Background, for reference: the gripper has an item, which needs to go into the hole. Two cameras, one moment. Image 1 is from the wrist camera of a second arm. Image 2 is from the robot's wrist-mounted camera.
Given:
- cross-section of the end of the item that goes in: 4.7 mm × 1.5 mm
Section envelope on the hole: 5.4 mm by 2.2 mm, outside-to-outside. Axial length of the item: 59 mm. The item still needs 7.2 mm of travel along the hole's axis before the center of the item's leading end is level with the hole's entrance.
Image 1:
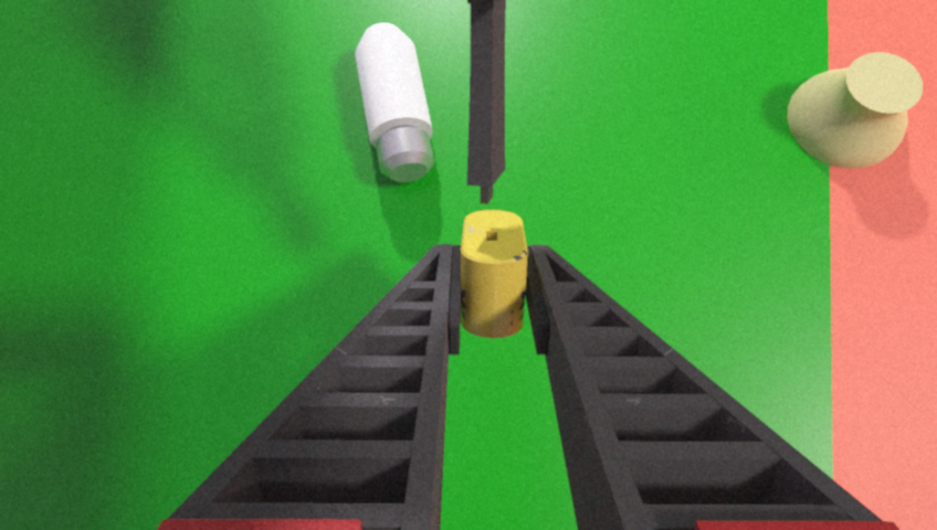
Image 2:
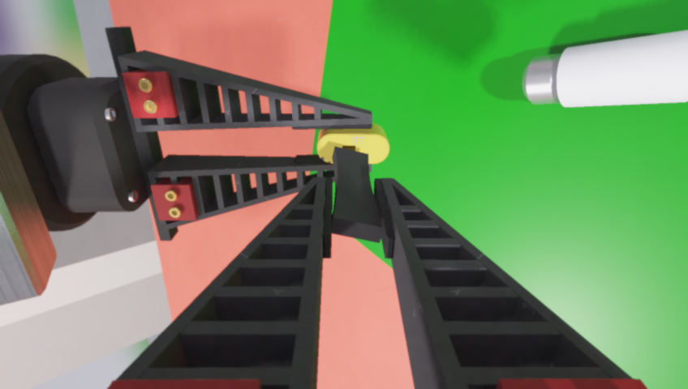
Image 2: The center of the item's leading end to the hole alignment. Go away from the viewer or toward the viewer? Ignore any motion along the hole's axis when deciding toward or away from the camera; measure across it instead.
away
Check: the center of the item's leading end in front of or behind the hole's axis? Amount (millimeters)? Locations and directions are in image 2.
1.1 mm in front
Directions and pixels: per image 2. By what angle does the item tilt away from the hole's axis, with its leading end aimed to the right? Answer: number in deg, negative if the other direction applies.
0
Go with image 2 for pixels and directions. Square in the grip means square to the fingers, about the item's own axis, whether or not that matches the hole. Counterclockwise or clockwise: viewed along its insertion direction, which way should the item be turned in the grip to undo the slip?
It should be turned counterclockwise in the grip.
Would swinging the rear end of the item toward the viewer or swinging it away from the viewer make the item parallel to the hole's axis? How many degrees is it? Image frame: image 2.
1 deg away
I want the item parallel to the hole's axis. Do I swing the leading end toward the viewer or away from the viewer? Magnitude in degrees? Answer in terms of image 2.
1 deg toward
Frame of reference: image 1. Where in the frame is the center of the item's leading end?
(486,200)
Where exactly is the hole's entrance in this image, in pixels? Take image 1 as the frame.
(491,235)
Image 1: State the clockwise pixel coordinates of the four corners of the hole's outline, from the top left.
(486,230), (496,230), (497,240), (486,240)
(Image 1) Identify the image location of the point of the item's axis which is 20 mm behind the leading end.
(487,93)
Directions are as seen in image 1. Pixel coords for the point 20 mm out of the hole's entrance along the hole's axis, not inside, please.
(494,134)
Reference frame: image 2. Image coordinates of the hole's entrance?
(349,148)
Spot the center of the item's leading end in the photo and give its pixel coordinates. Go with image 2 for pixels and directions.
(349,151)
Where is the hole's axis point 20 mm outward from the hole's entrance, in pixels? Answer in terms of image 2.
(350,166)
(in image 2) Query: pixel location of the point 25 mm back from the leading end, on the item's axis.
(352,176)
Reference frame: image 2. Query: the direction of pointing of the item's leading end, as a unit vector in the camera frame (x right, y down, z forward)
[-0.02, -0.43, 0.90]
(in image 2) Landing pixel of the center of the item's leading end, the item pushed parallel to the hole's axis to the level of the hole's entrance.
(349,145)
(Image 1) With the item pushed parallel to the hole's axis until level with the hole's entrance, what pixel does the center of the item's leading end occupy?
(485,235)
